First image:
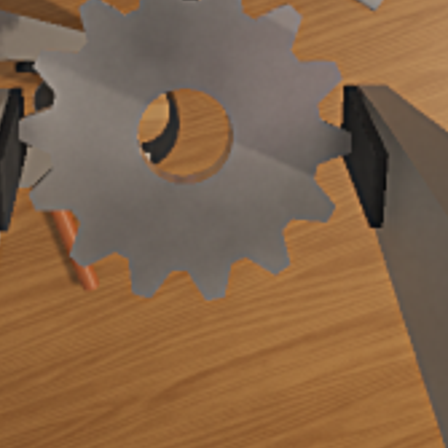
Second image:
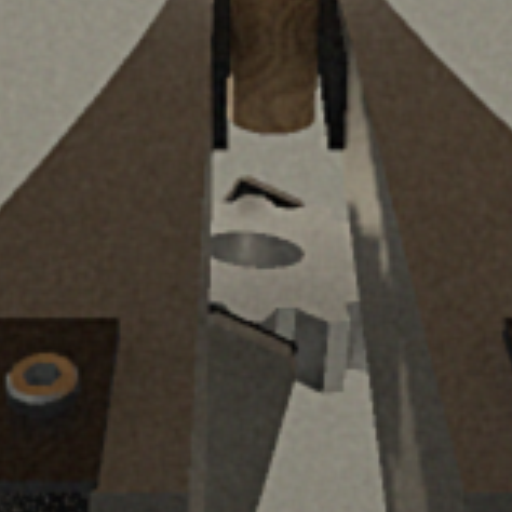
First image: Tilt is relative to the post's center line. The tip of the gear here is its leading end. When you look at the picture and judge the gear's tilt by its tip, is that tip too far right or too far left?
The tip is too far right.
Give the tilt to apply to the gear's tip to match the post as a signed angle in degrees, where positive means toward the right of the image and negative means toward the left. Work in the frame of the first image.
-11°
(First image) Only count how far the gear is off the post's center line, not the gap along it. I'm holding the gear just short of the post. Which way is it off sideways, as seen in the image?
Right.
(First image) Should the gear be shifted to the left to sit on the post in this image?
Yes
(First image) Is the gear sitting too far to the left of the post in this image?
No
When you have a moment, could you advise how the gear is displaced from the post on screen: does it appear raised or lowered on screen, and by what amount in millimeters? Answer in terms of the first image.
Lowered, 2.9 mm
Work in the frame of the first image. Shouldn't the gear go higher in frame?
Yes
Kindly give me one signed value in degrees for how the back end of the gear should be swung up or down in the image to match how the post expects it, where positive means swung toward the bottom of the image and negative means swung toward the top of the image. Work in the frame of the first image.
-4°
